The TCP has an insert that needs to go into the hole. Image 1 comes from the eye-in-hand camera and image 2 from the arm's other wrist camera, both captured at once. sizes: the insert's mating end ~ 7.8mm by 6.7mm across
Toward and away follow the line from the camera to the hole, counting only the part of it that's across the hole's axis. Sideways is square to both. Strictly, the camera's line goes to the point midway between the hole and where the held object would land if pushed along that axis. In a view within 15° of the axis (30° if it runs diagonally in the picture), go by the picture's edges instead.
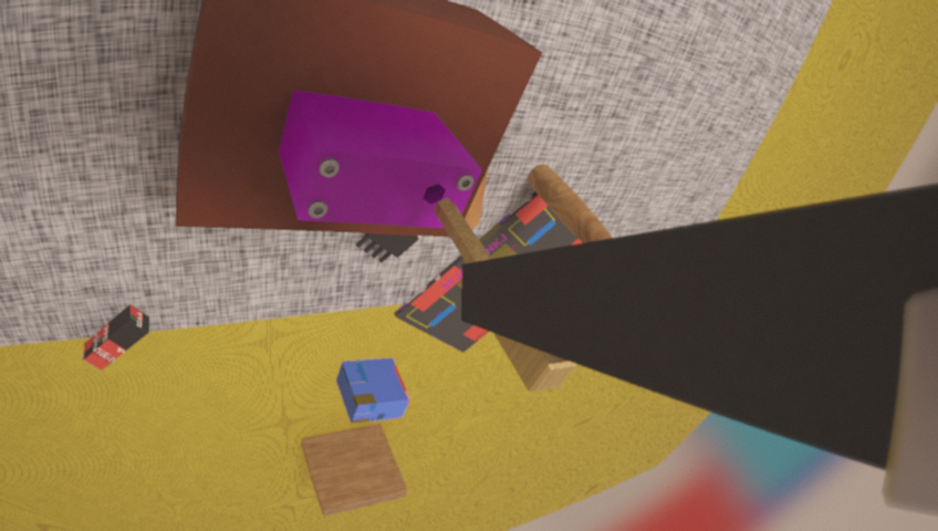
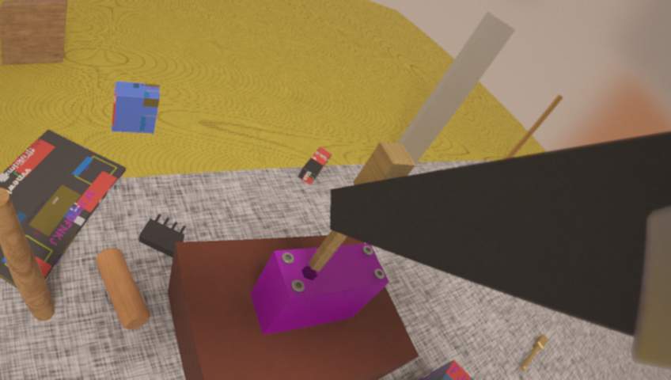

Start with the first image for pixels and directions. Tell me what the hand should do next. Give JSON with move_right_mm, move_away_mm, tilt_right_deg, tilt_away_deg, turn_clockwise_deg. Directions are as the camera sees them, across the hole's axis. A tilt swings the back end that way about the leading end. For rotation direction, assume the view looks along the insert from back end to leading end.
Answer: {"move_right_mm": -0.2, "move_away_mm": 0.2, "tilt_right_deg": 0, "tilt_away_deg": 0, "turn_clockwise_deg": 0}
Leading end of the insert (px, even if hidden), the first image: (443, 206)
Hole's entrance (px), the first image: (434, 194)
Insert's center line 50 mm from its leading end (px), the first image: (509, 308)
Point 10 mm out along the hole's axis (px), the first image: (445, 210)
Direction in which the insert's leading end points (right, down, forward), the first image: [-0.41, -0.67, 0.62]
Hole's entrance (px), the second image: (309, 273)
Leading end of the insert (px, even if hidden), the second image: (315, 265)
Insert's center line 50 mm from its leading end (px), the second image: (364, 198)
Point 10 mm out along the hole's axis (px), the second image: (317, 262)
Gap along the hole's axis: 8.0 mm
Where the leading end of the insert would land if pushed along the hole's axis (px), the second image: (309, 273)
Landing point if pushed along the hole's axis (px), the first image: (434, 193)
